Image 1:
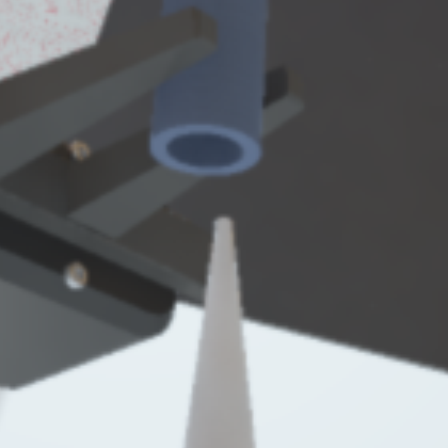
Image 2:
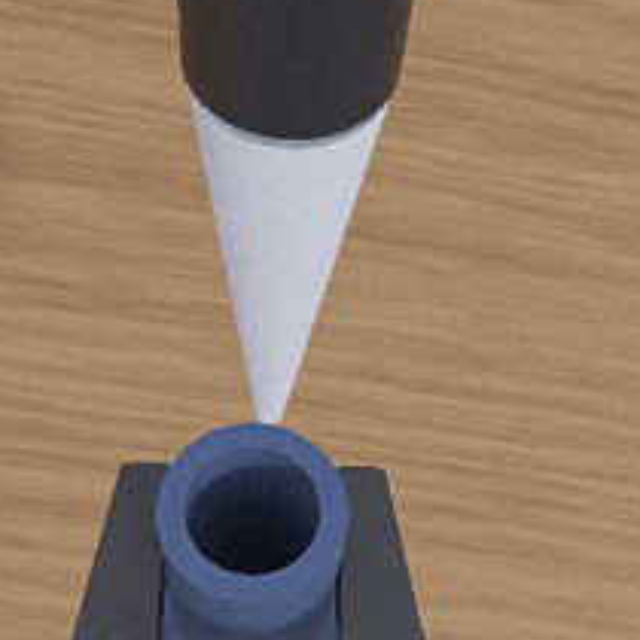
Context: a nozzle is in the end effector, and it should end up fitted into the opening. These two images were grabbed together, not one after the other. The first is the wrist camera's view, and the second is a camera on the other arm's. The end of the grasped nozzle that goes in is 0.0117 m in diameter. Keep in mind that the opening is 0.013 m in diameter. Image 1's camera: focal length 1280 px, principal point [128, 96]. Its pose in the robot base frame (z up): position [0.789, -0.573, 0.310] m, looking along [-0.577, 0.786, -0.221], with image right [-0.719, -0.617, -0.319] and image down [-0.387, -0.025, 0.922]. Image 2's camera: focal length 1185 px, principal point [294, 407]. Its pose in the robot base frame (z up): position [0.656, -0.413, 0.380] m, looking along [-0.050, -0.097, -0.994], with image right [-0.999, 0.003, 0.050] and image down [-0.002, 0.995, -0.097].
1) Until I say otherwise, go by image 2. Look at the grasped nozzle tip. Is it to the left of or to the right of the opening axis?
right
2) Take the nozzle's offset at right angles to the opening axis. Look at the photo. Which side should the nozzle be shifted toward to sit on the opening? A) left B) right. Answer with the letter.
A
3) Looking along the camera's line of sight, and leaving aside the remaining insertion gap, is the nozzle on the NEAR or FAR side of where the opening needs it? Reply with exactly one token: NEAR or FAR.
FAR
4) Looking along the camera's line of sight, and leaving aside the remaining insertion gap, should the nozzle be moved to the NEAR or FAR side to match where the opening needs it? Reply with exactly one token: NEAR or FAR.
NEAR
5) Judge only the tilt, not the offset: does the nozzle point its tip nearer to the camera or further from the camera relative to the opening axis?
nearer
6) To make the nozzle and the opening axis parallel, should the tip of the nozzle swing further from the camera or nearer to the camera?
further
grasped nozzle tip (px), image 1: [224, 220]
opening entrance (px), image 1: [205, 150]
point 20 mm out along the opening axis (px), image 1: [197, 263]
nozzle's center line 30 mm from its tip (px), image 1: [220, 406]
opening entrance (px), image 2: [252, 509]
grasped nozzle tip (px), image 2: [269, 411]
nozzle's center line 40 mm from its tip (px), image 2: [289, 82]
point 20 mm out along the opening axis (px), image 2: [254, 419]
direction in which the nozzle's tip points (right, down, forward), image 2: [-0.05, 0.47, 0.88]
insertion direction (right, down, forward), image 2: [-0.04, 0.44, 0.90]
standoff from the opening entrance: 13.2 mm
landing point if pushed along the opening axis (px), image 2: [266, 470]
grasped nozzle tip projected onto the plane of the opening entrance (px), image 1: [228, 147]
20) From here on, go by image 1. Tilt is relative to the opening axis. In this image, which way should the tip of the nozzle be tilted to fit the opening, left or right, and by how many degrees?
Right, 1.9 degrees
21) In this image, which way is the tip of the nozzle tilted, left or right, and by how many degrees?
Left, 1.9 degrees
